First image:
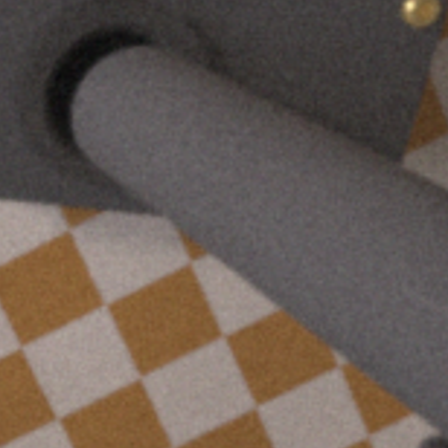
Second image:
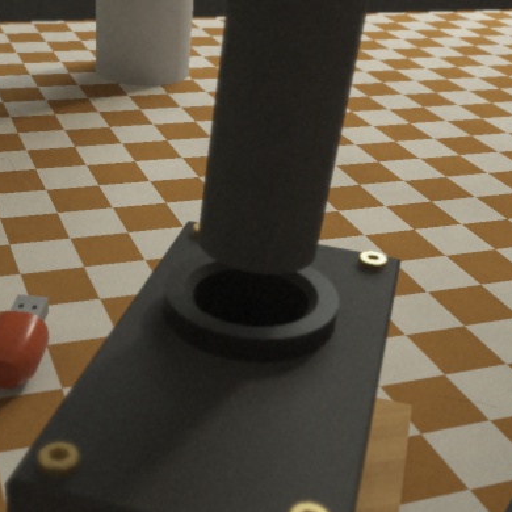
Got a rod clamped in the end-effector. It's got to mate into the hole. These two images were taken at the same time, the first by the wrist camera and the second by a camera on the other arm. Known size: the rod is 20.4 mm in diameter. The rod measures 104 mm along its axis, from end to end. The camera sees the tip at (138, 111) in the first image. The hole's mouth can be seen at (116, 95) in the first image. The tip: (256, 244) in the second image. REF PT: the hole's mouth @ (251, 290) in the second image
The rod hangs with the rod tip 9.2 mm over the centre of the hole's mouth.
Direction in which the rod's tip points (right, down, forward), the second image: [-0.10, 0.84, 0.53]
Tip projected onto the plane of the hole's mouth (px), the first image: (116, 95)
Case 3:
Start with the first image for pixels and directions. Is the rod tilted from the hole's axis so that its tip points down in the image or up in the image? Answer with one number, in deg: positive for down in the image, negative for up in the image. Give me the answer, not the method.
3
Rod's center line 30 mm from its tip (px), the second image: (285, 70)
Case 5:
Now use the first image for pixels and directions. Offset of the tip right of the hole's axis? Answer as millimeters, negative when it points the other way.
0.0
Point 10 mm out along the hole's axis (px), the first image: (140, 113)
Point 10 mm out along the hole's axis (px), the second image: (257, 240)
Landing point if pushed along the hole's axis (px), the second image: (251, 290)
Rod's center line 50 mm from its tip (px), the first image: (293, 209)
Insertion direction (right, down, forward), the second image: [-0.06, 0.85, 0.53]
